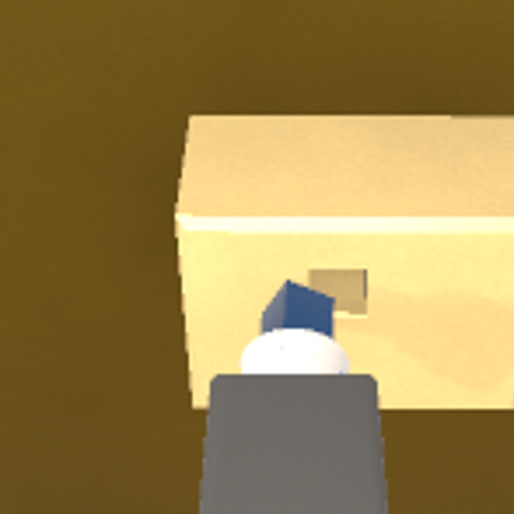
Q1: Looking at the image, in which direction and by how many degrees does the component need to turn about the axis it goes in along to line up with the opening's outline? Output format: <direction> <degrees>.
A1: counterclockwise 28
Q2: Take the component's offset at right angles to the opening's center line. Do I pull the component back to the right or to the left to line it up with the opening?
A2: right
